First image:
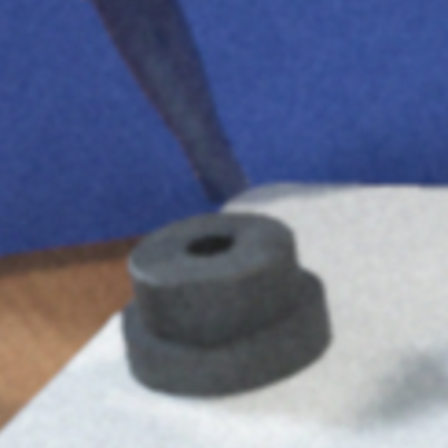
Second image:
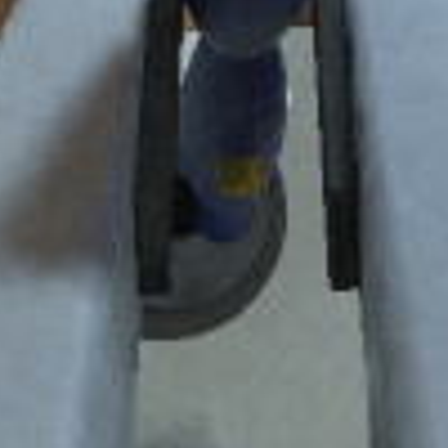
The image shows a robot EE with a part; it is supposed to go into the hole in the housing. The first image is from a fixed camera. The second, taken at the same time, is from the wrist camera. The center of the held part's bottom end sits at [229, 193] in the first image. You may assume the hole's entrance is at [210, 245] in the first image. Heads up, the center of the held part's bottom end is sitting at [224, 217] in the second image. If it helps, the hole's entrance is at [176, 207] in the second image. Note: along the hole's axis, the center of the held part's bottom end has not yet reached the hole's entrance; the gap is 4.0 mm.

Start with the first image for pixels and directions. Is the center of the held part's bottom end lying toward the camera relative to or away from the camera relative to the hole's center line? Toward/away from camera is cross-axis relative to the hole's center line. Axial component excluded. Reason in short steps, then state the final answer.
Tip at [229, 193], hole at [210, 245]
Gap along the axis ≈ 4.0 mm
Pushed straight in, it lands at [236, 231]
Its miss has a component of 9.6 px away from the camera
Scale that way ≈ 4.16 px/mm
Offset = 9.6 / 4.16 = 2.3 mm
Answer: Away
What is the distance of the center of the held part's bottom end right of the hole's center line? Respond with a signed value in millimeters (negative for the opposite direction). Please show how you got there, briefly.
Tip at [229, 193], hole at [210, 245]
Gap along the axis ≈ 4.0 mm
Pushed straight in, it lands at [236, 231]
Its miss has a component of 28.0 px right
Scale that way ≈ 10.41 px/mm
Offset = 28.0 / 10.41 = 2.7 mm
Answer: +2.7
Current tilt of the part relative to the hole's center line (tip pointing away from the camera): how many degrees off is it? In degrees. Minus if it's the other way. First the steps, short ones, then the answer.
If it were straight, the part would be seen about 67° from end-on
It's seen about 71° from end-on
Its rear end leans 71 - 67 = 4° away from the camera, so its tip points toward the camera
Answer: -4
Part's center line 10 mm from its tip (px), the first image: [185, 103]
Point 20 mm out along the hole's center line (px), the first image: [174, 52]
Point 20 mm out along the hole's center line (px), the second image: [206, 190]
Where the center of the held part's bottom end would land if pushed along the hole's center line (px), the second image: [217, 220]
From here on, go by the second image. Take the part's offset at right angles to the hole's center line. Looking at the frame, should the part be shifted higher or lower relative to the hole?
Higher
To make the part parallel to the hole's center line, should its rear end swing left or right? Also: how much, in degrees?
Right, 6°
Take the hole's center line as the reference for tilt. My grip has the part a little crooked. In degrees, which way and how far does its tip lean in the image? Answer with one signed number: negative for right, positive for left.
-6°
